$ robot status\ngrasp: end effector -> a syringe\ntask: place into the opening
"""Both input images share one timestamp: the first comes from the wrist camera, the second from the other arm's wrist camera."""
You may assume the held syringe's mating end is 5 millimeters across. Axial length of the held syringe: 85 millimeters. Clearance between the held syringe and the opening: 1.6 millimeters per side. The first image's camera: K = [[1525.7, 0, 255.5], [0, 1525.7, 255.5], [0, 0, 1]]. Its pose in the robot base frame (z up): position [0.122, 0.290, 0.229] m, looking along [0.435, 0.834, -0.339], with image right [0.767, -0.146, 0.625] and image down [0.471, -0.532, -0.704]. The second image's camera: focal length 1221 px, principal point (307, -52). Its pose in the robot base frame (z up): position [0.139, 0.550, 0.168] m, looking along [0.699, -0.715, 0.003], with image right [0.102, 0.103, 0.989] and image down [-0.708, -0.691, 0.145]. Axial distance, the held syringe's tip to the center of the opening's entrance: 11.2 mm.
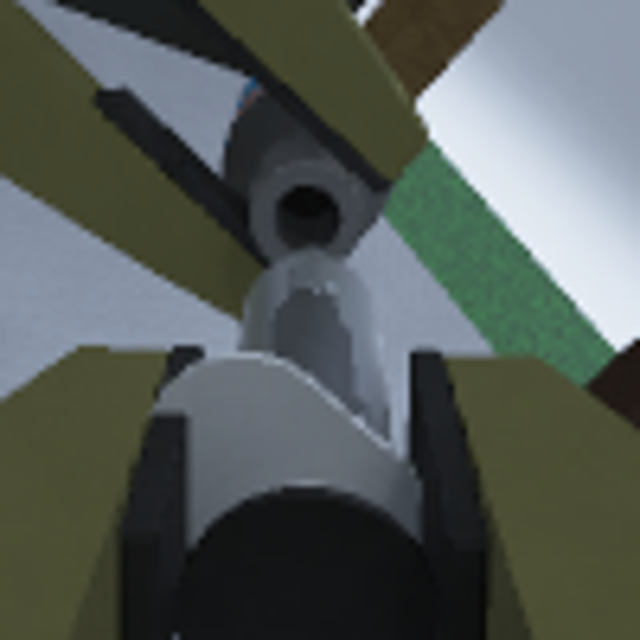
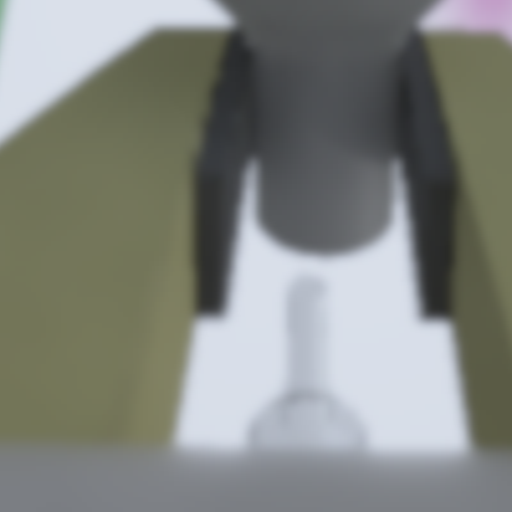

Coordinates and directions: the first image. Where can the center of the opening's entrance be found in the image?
(306, 219)
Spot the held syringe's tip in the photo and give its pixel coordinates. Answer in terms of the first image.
(309, 263)
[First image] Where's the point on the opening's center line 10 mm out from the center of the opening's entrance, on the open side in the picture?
(306, 238)
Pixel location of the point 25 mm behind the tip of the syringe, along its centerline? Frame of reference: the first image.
(309, 328)
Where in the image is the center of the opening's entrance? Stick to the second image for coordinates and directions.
(324, 213)
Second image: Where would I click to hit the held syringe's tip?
(307, 286)
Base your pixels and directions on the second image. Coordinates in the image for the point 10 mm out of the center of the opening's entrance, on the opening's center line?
(323, 292)
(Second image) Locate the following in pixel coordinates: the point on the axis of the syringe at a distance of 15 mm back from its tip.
(307, 393)
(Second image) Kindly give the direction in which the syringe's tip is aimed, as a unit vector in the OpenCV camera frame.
[0.00, -0.90, -0.44]
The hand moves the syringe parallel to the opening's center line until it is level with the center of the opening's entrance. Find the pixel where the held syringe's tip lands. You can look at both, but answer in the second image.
(307, 199)
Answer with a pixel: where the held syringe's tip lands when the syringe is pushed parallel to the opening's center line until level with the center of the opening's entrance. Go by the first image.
(310, 240)
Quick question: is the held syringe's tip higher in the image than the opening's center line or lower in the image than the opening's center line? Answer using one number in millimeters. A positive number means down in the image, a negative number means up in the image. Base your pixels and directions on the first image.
2.7
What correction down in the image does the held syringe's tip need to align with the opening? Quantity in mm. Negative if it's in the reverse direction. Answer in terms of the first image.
-2.7
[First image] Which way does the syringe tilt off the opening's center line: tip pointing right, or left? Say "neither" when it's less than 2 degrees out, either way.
neither
